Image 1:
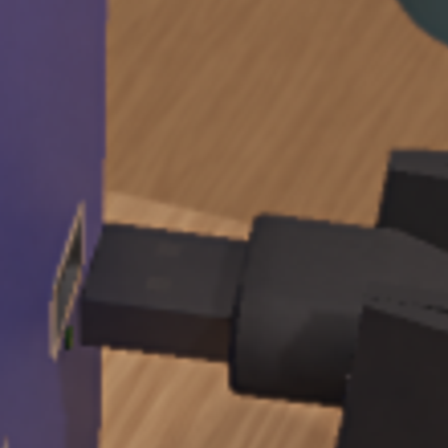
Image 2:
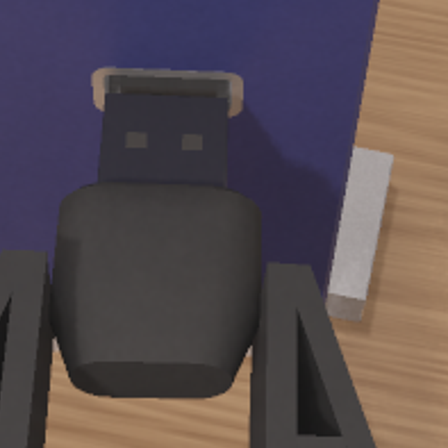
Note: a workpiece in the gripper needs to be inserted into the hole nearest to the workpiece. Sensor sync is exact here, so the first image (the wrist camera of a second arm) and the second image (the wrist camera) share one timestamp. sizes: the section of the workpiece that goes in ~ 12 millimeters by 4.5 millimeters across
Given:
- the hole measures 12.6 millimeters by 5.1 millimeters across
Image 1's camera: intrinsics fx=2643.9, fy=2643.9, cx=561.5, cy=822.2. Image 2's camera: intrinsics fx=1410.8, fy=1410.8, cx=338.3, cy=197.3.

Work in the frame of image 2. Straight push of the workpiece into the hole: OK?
Yes. It's lined up and straight, so push it straight in.
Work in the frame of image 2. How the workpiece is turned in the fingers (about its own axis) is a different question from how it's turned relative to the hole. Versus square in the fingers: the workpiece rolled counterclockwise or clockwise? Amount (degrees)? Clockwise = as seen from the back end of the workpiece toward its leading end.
2° counterclockwise
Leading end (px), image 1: [91, 282]
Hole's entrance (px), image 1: [67, 280]
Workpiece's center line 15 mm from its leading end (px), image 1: [279, 306]
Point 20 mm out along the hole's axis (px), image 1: [317, 312]
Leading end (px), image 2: [167, 107]
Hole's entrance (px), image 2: [168, 92]
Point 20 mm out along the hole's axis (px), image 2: [158, 266]
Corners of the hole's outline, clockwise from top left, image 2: [103, 74], [232, 79], [231, 110], [105, 105]
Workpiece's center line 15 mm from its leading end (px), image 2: [159, 237]
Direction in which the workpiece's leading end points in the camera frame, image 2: [-0.02, -0.84, 0.55]
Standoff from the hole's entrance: 1.9 mm
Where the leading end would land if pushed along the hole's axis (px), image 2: [168, 92]
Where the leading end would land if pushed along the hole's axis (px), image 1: [67, 278]
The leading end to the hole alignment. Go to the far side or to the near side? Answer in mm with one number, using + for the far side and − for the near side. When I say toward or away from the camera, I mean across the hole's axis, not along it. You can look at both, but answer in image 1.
0.1
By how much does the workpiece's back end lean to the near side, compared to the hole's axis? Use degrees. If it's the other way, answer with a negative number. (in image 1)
0
